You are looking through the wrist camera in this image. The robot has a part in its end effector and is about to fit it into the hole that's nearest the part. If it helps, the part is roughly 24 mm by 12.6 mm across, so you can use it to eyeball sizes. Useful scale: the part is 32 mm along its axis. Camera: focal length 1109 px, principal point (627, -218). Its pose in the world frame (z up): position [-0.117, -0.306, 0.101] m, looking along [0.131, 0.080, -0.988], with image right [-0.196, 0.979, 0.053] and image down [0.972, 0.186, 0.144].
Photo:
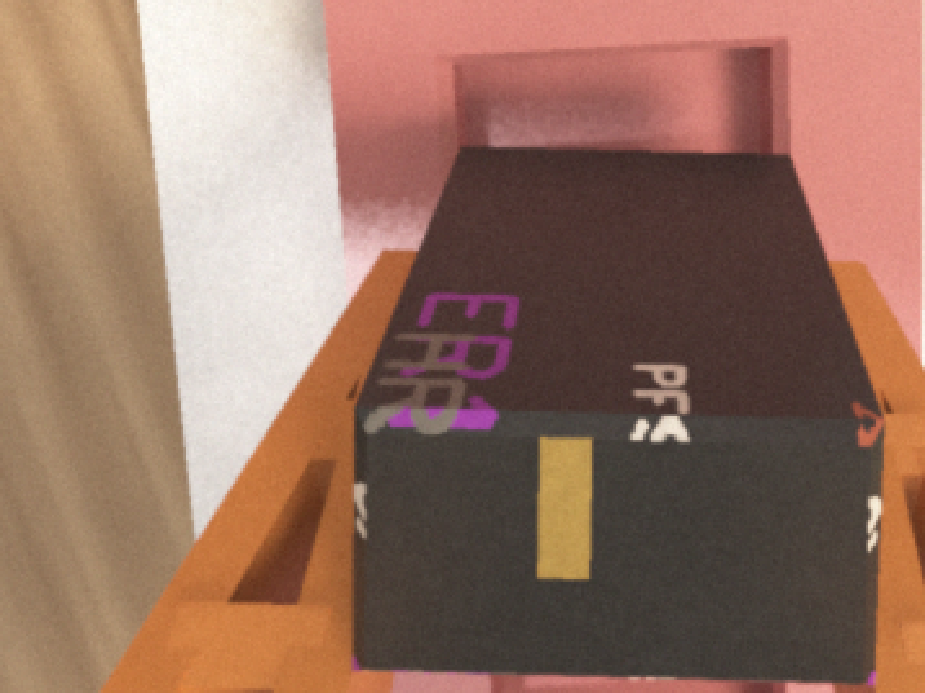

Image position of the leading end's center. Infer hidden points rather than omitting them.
(623, 229)
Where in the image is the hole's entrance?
(616, 145)
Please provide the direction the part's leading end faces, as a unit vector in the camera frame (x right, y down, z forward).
[0.01, -0.06, 1.00]
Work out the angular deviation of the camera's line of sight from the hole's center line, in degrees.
26
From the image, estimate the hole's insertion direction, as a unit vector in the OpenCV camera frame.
[-0.05, -0.14, 0.99]
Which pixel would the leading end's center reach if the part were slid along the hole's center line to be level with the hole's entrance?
(619, 179)
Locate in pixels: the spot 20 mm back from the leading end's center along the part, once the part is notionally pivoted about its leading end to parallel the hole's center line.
(641, 423)
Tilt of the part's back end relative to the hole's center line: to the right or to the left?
left
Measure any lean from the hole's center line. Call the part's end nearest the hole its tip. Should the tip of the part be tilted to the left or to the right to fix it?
The tip should be tilted to the left.
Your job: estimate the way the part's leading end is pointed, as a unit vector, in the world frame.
[0.07, 0.08, -0.99]
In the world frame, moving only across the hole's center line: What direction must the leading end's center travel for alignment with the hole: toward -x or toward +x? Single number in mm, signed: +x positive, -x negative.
-2.9
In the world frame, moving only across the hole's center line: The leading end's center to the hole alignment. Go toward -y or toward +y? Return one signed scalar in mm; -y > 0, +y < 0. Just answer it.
0.7
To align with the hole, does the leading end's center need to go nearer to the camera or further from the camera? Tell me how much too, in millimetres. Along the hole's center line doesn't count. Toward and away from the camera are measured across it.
3.0 mm nearer
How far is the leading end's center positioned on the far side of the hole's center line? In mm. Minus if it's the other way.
3.0
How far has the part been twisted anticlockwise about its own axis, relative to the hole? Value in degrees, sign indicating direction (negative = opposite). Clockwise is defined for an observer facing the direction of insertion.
-4
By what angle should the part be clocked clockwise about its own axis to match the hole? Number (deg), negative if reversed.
-4
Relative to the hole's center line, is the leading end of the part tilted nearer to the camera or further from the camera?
further
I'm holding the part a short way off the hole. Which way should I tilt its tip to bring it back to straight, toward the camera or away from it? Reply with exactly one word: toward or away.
toward
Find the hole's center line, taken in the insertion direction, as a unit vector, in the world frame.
[0.00, 0.00, -1.00]
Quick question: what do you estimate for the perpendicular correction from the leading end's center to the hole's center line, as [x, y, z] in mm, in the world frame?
[-2.9, -0.7, 0.0]
